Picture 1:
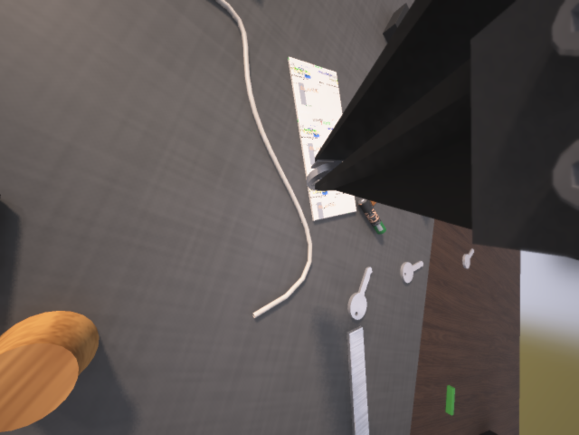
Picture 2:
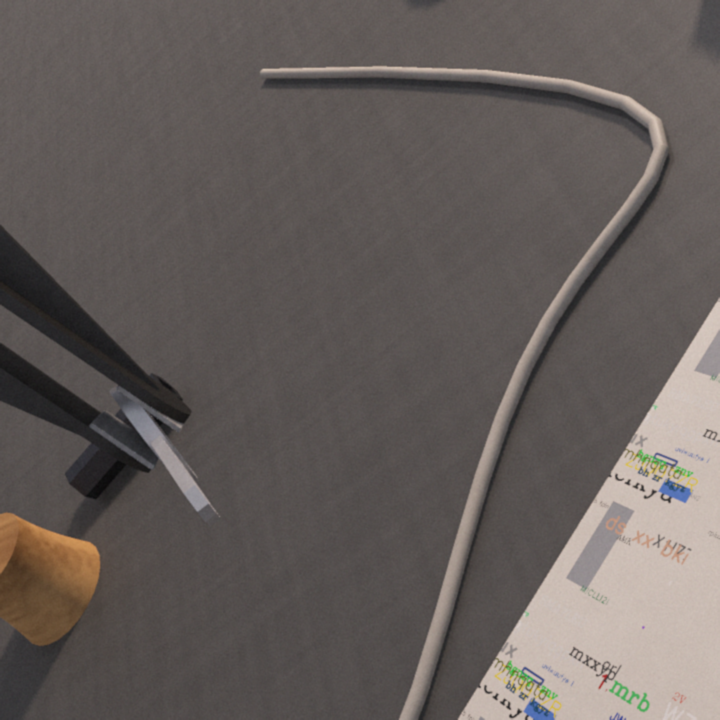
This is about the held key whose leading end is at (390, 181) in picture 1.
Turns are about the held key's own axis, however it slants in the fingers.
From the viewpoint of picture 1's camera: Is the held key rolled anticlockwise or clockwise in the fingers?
Anticlockwise

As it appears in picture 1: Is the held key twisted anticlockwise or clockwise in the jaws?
Anticlockwise

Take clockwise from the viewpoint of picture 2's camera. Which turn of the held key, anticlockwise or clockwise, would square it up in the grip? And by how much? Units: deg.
19° anticlockwise
